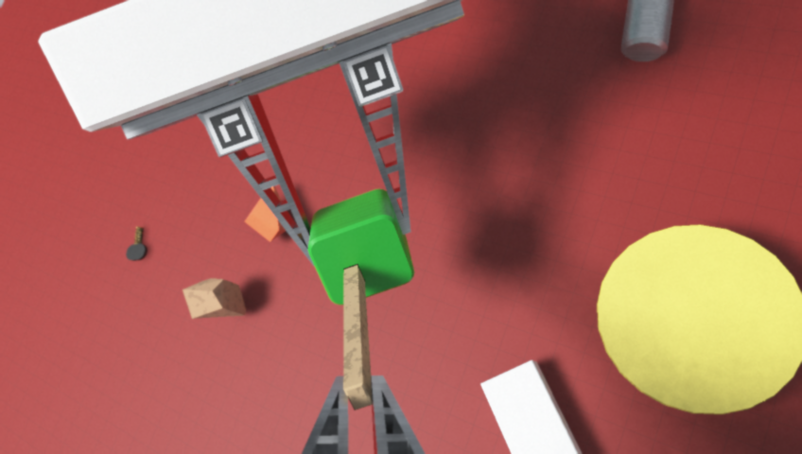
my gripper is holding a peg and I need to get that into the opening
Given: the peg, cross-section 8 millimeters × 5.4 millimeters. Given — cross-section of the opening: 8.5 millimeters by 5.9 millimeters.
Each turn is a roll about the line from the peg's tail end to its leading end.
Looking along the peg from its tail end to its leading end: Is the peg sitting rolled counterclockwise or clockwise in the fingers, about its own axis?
counterclockwise
